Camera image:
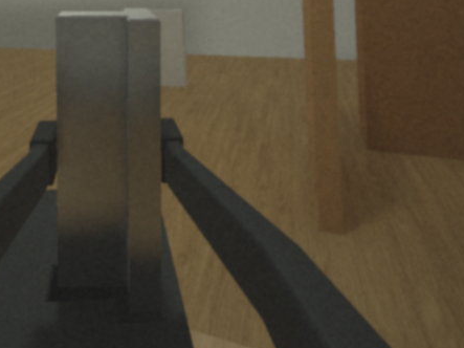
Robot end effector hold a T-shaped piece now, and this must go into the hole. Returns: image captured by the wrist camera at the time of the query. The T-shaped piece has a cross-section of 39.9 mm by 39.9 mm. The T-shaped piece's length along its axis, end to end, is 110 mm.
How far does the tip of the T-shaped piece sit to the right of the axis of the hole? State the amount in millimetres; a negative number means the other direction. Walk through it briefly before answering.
Tip at (107, 273), hole at (101, 279)
Gap along the axis ≈ 2.2 mm
Pushed straight in, it lands at (107, 278)
Its miss has a component of 6.1 px to the right
Scale that way ≈ 2.37 px/mm
Offset = 6.1 / 2.37 = 2.6 mm
=> +2.6
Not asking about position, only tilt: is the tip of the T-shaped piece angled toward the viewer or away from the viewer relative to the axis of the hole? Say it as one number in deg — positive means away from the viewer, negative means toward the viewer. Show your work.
If it were straight, the T-shaped piece would be seen about 54° from end-on
It's seen about 53° from end-on
Its tail end leans 54 - 53 = 1° toward the viewer, so its tip points away from the viewer
=> +1
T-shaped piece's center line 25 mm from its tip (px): (107, 215)
